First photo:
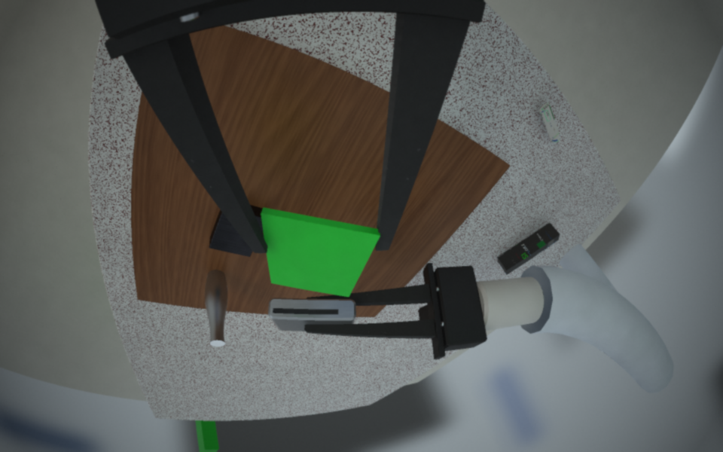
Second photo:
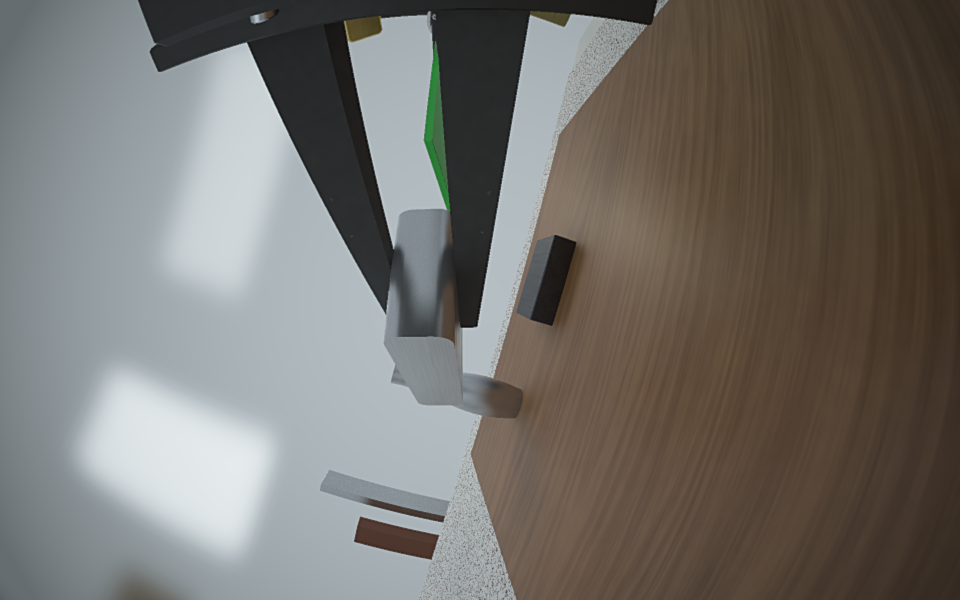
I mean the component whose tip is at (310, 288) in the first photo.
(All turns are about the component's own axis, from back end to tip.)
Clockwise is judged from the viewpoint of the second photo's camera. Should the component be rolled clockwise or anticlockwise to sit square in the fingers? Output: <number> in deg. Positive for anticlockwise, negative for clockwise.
-7
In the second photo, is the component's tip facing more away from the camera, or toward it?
Toward
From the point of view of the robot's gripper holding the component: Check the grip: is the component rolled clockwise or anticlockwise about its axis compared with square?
Clockwise
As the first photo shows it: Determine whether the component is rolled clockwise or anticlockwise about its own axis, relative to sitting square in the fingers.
Clockwise
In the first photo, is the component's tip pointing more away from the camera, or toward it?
Away
